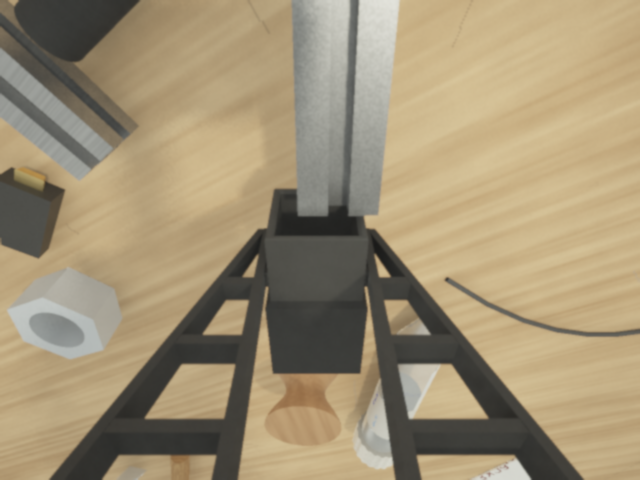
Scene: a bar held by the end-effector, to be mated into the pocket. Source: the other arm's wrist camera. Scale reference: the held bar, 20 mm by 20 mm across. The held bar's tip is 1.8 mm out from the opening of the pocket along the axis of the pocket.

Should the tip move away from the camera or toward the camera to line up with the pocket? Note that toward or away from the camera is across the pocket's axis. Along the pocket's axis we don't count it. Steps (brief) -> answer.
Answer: Tip at [335, 198], pocket at [316, 211]
Gap along the axis ≈ 1.8 mm
Pushed straight in, it lands at [335, 203]
Its miss has a component of 7.6 px away from the camera
Scale that way ≈ 1.98 px/mm
Offset = 7.6 / 1.98 = 3.8 mm
So: toward

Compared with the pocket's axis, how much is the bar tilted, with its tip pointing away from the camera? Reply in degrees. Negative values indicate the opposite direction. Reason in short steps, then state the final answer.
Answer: Tip at [335, 198]
30 mm back along its center line: [339, 79]
If it were straight, that would be at [340, 82]
The difference has a component of 2.9 px away from the camera
At about 1.18 px/mm, that's 2.9 / 1.18 = 2.5 mm
Its rear end leans asin(2.5 / 30) = 5° that way, so its tip points toward the camera
So: -5

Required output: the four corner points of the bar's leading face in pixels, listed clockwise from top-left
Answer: [299, 183], [368, 182], [378, 215], [297, 216]

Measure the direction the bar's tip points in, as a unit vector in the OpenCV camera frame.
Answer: [0.00, 0.85, 0.53]

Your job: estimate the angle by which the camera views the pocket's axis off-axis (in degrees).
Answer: 57
